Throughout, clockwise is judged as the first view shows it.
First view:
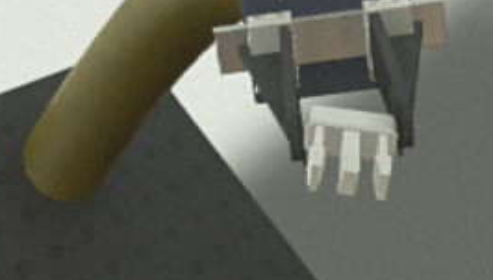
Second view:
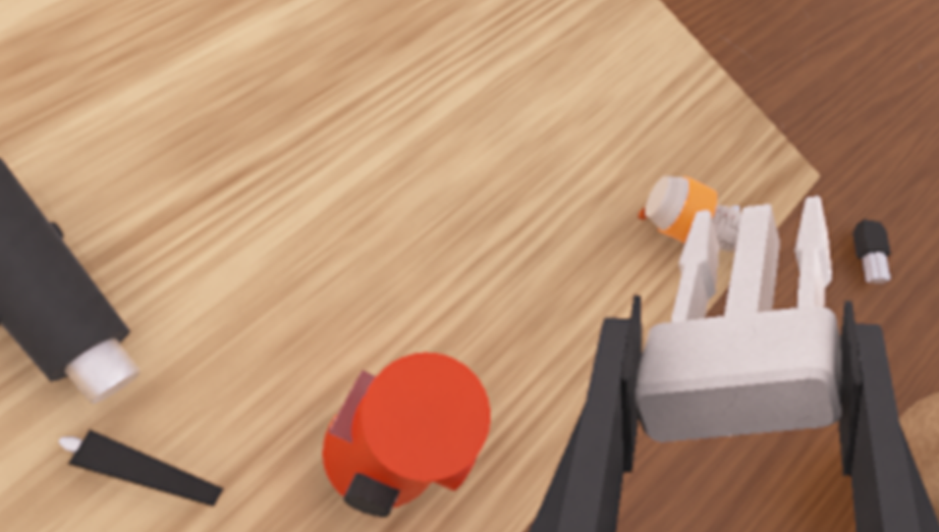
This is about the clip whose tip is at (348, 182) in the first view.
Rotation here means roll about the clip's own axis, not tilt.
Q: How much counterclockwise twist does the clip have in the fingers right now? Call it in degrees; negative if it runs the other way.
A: -14
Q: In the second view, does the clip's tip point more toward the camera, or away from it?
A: Away
